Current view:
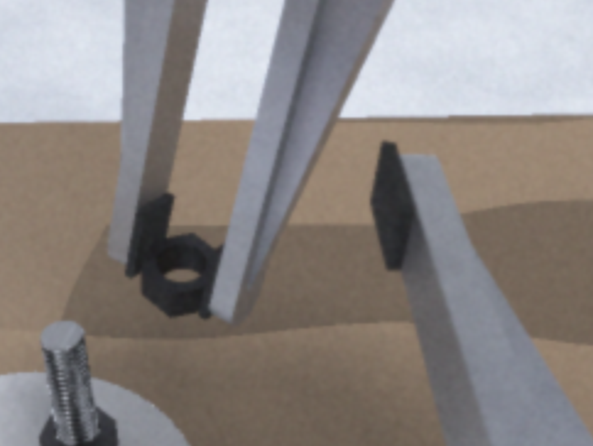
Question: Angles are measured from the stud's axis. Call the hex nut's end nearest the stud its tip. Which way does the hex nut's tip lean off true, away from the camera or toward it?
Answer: Away

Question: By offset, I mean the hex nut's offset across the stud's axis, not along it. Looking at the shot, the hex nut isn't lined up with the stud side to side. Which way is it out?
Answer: Right

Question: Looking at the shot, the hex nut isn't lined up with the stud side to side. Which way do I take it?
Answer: Left

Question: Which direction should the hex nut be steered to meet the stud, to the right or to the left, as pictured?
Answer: It should be steered to the left.

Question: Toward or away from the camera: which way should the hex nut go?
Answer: Toward the camera

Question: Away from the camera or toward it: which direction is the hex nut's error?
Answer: Away from the camera.
